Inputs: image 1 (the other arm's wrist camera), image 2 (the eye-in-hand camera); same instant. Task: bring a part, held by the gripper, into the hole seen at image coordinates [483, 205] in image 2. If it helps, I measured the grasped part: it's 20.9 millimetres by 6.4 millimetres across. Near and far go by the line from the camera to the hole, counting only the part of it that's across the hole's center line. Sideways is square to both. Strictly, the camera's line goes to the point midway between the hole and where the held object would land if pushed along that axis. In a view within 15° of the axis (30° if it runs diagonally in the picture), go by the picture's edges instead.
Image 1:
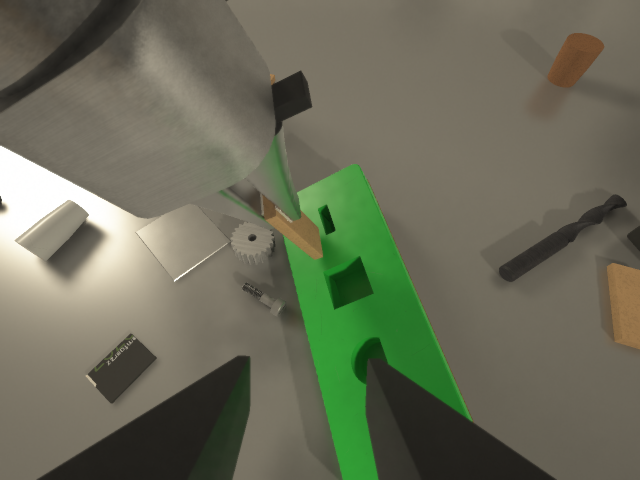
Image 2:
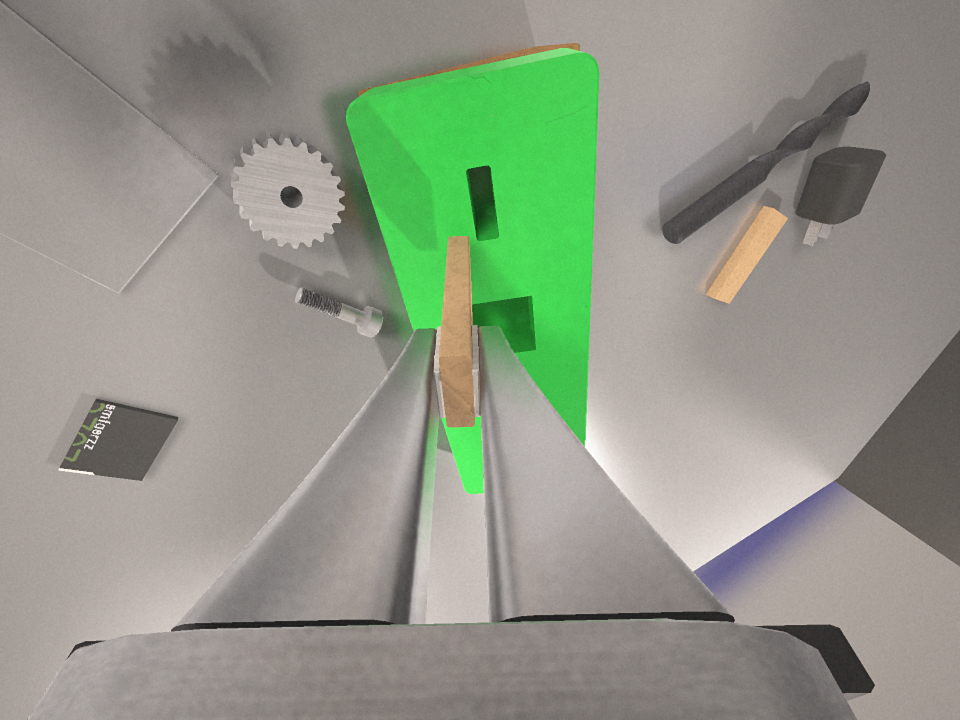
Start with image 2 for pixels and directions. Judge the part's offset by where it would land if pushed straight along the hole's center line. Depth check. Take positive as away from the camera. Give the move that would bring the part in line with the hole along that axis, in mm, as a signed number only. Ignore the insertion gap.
-17.3
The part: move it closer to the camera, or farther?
Closer
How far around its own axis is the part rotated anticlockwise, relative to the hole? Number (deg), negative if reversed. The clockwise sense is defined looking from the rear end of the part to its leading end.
-7
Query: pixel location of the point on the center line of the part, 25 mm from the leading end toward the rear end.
[459, 311]
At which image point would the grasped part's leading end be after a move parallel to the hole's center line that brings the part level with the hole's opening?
[460, 260]
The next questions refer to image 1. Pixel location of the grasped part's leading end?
[316, 243]
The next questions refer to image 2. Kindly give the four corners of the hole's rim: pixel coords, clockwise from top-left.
[465, 169], [490, 164], [499, 238], [477, 241]
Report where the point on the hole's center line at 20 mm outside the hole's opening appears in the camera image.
[486, 232]
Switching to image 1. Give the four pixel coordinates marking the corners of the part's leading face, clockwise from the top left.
[309, 230], [318, 227], [323, 257], [313, 260]
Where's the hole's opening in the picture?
[326, 219]
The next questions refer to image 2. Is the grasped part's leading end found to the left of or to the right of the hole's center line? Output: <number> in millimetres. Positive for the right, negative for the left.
-7.6
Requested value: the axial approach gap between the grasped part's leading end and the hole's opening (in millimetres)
5.4
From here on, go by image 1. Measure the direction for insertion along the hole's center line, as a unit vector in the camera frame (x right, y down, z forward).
[0.40, 0.38, 0.84]
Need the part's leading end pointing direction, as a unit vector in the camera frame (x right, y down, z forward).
[0.40, 0.38, 0.84]
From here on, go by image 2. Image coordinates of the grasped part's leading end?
[460, 268]
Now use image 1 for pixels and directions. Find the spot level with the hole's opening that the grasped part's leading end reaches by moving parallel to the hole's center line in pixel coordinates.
[319, 246]
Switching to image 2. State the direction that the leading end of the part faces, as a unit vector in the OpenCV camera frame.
[-0.01, -0.65, 0.76]
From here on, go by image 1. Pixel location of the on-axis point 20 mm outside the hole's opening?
[313, 205]
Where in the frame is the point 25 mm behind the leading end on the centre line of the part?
[297, 226]
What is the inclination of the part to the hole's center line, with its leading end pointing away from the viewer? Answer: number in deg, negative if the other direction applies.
0
